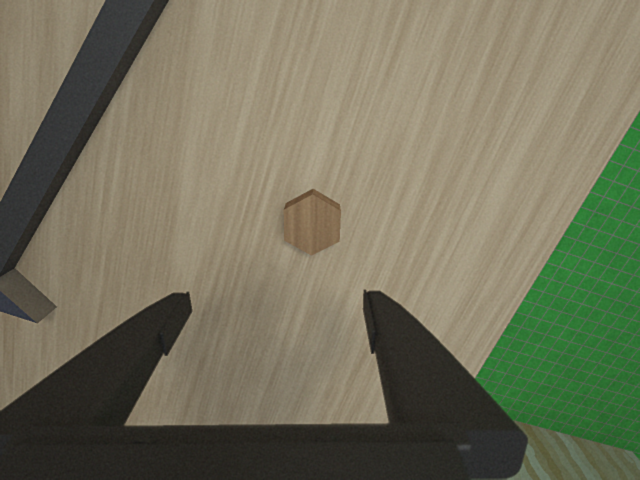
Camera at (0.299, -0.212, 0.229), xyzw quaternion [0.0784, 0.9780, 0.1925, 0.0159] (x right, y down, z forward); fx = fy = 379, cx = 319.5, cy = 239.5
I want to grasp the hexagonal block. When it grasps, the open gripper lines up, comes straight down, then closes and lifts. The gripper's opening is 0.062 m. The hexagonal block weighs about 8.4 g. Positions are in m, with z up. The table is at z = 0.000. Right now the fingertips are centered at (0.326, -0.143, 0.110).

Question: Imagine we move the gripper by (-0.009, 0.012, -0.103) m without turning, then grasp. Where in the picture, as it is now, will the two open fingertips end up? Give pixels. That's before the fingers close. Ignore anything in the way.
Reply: (263, 228) and (363, 227)

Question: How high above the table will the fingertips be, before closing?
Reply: 0.007 m

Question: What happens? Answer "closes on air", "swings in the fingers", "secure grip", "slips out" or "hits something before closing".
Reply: secure grip
